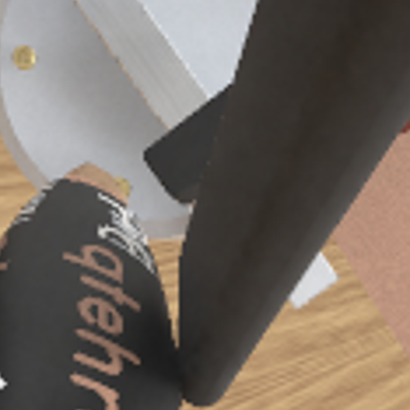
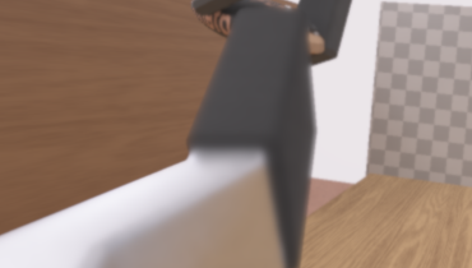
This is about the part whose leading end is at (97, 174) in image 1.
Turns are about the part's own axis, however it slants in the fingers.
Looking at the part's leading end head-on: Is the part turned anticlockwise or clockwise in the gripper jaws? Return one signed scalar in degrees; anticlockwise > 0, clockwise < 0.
27.1
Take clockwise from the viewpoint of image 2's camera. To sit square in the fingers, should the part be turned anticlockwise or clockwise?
Clockwise
